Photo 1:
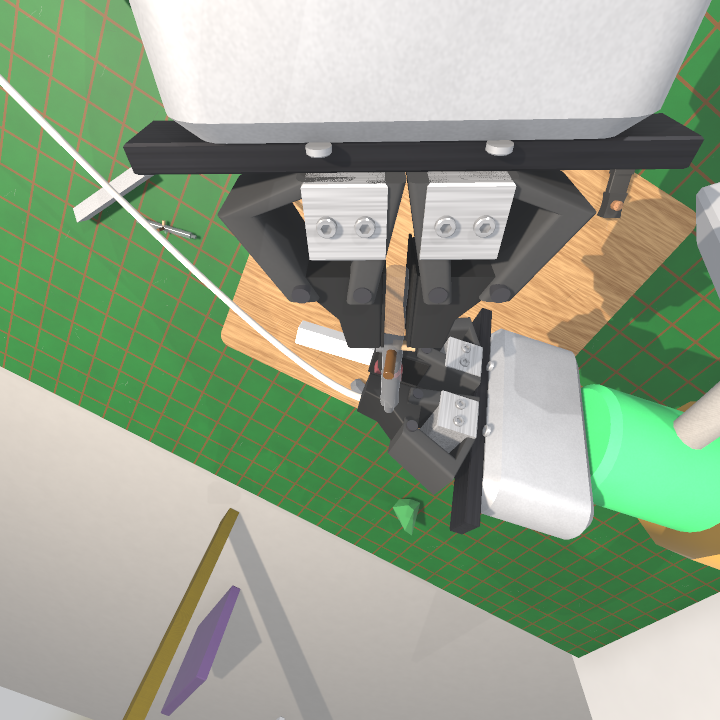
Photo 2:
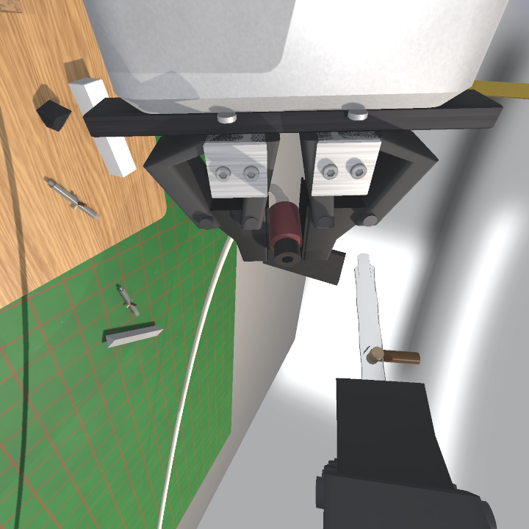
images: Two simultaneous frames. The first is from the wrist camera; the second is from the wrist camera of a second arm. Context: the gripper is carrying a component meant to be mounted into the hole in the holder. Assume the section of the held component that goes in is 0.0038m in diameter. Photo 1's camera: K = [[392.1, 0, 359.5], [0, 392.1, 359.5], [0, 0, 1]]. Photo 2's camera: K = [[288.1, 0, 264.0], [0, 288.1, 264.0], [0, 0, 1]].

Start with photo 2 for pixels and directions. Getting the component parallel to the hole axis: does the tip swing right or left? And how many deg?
Left, 8°

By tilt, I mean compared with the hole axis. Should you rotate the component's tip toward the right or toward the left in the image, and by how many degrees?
Toward the left, 8°
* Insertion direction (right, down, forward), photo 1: [0.02, 0.58, 0.81]
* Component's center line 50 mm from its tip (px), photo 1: (395, 306)
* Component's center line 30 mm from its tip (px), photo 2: (370, 342)
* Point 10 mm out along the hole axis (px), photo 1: (390, 343)
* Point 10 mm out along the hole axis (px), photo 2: (289, 283)
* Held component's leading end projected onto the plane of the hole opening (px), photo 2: (361, 249)
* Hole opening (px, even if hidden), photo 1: (389, 357)
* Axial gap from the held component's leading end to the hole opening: 2.5 mm
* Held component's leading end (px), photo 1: (388, 409)
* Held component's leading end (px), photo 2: (363, 255)
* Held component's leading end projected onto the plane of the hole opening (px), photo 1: (388, 412)
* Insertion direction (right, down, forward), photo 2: [-0.03, -0.85, 0.53]
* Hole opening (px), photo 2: (287, 259)

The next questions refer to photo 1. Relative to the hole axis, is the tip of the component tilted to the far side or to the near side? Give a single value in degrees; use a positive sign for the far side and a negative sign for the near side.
-8

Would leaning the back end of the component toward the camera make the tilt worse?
No
